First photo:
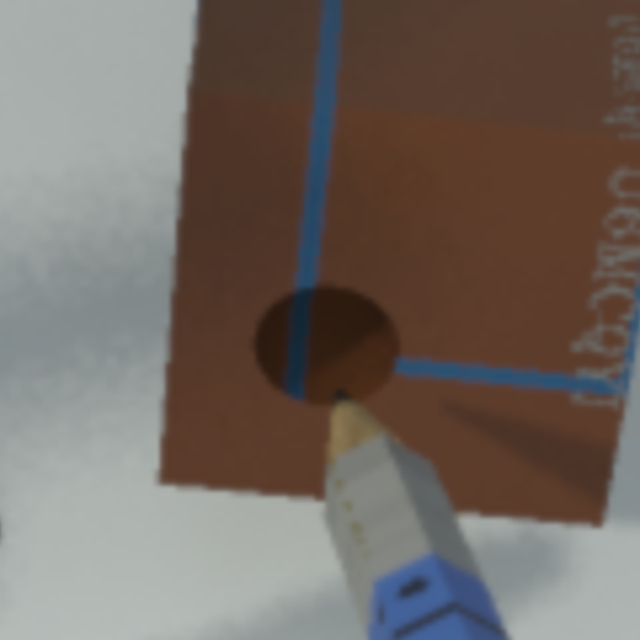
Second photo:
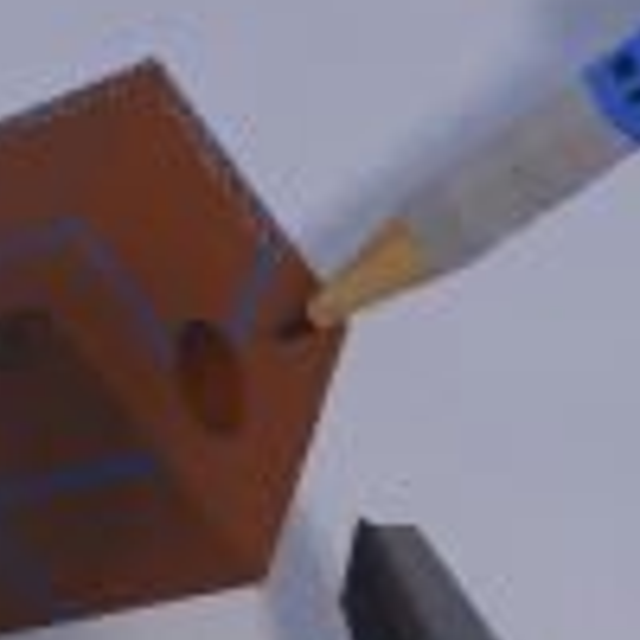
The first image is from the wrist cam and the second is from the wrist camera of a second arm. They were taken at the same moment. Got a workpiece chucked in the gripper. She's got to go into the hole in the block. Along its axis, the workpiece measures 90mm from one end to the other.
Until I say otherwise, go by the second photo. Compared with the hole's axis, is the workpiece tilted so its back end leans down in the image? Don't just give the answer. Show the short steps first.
Leading end at [280, 339]
30 mm back along its center line: [577, 134]
If it were straight, that would be at [628, 239]
The difference has a component of 115.3 px up in the image
At about 13.54 px/mm, that's 115.3 / 13.54 = 8.5 mm
Its back end leans asin(8.5 / 30) = 16° that way, so its leading end points down in the image
Final answer: No
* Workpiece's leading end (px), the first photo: [339, 394]
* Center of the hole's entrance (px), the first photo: [327, 347]
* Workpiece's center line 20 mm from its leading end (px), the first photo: [387, 515]
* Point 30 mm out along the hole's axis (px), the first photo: [309, 613]
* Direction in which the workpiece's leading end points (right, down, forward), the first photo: [-0.19, -0.42, 0.88]
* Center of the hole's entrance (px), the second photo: [211, 379]
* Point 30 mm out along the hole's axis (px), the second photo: [539, 286]
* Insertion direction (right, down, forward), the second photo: [-0.68, 0.25, 0.69]
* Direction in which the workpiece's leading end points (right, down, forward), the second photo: [-0.58, 0.51, 0.63]
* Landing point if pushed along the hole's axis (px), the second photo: [206, 360]
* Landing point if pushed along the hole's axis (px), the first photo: [342, 333]
